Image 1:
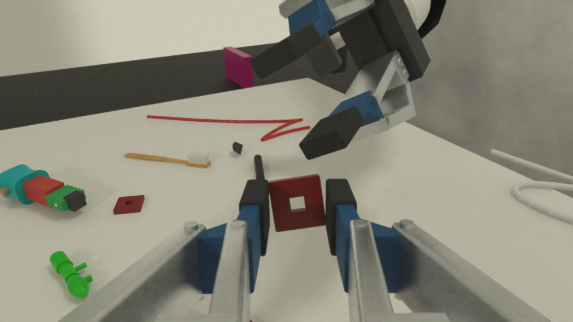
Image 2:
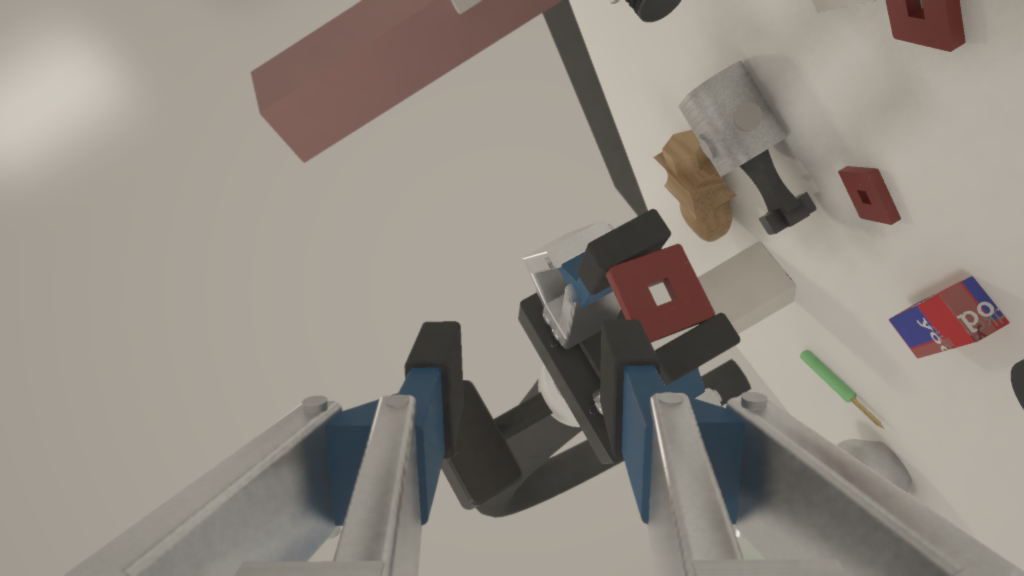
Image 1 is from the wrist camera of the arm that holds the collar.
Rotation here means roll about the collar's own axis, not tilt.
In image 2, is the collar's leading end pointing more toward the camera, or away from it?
Toward
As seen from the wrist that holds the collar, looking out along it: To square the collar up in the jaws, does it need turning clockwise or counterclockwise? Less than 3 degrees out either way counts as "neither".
Clockwise
